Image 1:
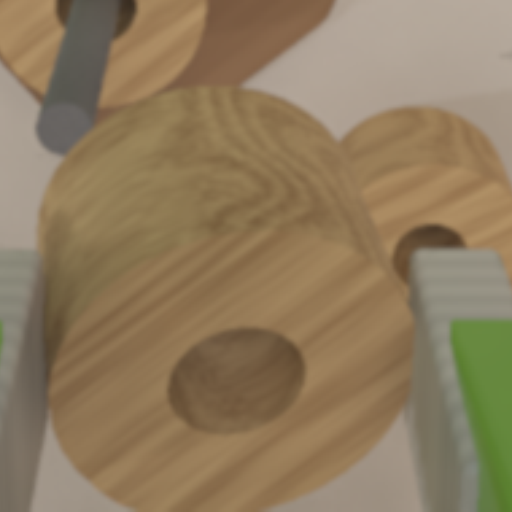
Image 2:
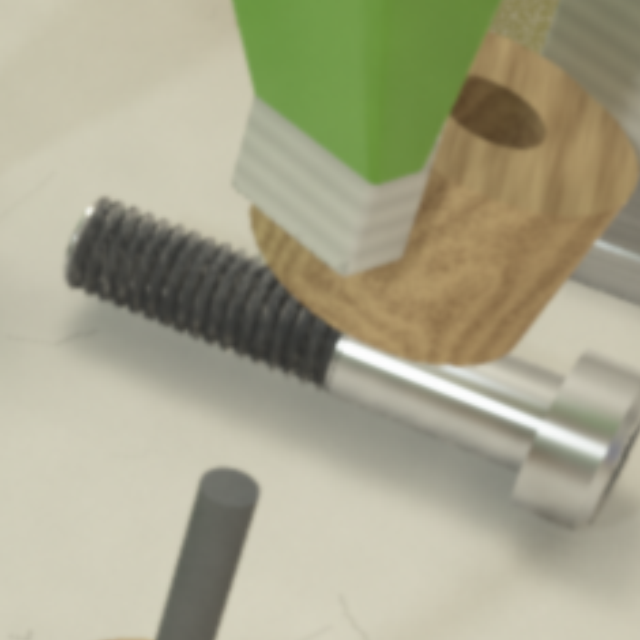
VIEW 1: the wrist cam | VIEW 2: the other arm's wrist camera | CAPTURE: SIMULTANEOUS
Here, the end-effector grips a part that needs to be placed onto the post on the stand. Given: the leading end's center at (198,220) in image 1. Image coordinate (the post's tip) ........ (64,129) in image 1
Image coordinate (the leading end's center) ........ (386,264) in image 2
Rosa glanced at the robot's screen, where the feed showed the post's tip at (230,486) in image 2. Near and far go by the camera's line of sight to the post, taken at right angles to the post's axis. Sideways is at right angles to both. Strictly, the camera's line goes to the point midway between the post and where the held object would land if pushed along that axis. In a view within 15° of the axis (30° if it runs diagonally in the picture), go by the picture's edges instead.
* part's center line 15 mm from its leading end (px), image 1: (225,332)
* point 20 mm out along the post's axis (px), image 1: (41,218)
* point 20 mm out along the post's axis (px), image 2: (272,343)
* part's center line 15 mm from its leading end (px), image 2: (460,155)
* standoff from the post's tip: 23.9 mm
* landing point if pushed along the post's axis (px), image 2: (330,436)
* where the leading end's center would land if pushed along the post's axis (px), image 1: (202,113)
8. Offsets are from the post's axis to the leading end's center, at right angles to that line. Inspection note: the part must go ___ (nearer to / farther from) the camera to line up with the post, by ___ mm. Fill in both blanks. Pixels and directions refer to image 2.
Nearer to, 13.3 mm
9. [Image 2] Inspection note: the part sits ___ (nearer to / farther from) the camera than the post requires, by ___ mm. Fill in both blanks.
Farther from, 13.3 mm
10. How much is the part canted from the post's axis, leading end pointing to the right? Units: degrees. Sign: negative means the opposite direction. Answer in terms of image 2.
-13.8
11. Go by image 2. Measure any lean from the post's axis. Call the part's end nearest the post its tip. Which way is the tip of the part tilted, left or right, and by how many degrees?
Left, 13.8 degrees
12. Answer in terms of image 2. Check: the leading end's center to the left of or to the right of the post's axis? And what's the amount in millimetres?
8.6 mm right
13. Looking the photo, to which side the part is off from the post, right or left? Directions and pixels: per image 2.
Right
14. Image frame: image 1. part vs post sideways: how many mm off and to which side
15.2 mm, right
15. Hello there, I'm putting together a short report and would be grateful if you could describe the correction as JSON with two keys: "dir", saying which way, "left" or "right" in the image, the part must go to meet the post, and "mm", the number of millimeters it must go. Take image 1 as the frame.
{"dir": "left", "mm": 15.2}
